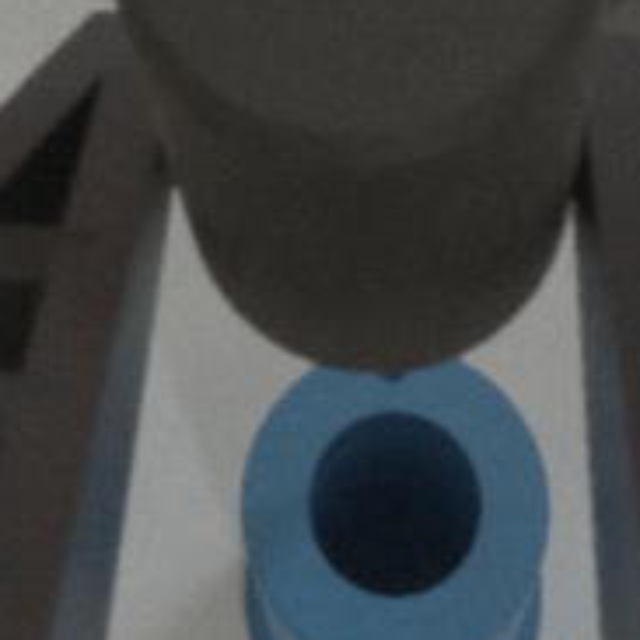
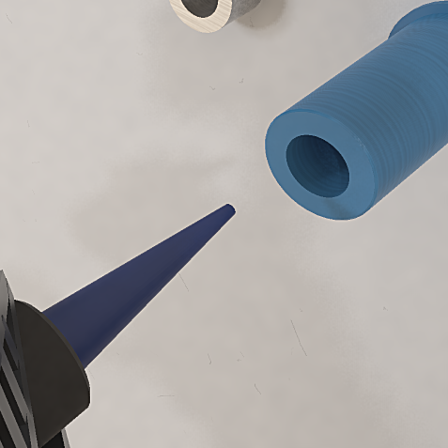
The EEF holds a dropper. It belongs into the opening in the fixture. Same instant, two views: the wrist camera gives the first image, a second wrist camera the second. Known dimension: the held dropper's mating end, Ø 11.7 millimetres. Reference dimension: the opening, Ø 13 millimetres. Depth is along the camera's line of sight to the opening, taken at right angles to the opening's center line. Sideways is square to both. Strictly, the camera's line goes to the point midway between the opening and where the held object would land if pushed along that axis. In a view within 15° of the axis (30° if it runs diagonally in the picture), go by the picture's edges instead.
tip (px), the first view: [392, 365]
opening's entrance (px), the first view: [394, 502]
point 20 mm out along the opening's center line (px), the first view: [395, 449]
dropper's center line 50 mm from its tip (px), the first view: [375, 143]
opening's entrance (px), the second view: [316, 166]
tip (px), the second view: [230, 209]
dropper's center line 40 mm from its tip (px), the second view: [66, 337]
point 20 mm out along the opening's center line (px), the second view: [245, 220]
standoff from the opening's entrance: 17 mm
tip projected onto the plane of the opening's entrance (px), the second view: [289, 164]
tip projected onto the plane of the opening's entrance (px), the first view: [391, 417]

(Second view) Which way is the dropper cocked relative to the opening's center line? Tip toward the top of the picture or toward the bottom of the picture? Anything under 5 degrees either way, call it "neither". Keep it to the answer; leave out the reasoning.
neither

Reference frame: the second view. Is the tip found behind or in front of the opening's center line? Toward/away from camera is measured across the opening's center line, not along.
behind

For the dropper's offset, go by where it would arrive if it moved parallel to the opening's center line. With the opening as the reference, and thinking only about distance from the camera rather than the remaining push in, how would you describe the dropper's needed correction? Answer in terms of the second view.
Closer to the camera

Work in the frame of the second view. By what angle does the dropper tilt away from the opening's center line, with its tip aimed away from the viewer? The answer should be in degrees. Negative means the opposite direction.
-1

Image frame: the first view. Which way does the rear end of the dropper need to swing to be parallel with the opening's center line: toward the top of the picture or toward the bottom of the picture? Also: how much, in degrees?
0 degrees
